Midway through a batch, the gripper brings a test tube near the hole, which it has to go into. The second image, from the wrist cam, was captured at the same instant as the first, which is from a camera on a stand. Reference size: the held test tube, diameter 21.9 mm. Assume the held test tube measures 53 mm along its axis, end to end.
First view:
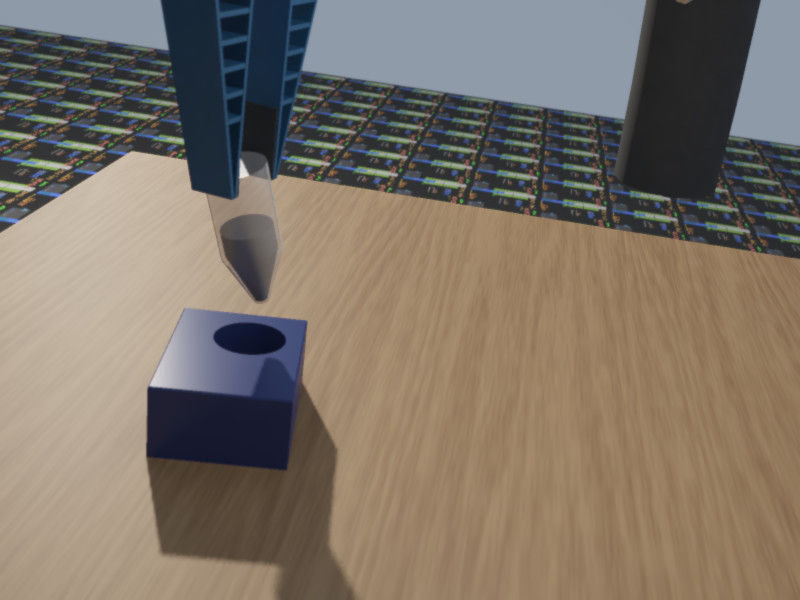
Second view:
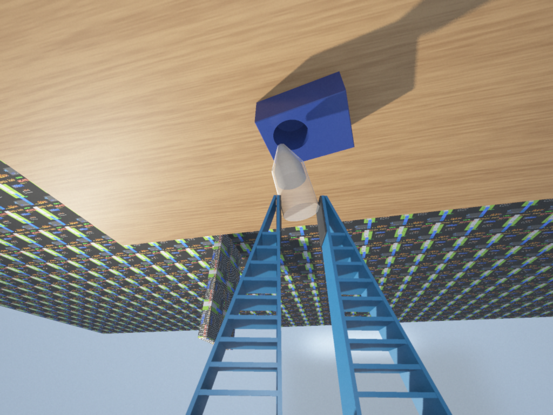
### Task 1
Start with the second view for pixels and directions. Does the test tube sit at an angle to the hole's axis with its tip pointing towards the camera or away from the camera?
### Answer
Towards
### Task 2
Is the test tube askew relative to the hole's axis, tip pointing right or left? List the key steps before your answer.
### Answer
Tip at [281, 146]
50 mm back along its center line: [300, 208]
If it were straight, that would be at [282, 202]
The difference has a component of 17.7 px right
At about 1.73 px/mm, that's 17.7 / 1.73 = 10.2 mm
Its back end leans asin(10.2 / 50) = 12° that way, so its tip points left
Answer: Left
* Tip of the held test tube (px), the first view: [261, 299]
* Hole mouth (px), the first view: [249, 338]
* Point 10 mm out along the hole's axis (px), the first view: [251, 312]
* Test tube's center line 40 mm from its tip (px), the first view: [241, 200]
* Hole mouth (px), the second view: [291, 135]
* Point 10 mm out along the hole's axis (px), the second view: [291, 144]
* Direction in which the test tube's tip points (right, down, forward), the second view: [-0.21, -0.86, 0.48]
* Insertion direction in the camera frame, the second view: [0.01, -0.79, 0.61]
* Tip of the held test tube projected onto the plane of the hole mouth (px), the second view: [281, 135]
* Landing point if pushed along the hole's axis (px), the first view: [259, 330]
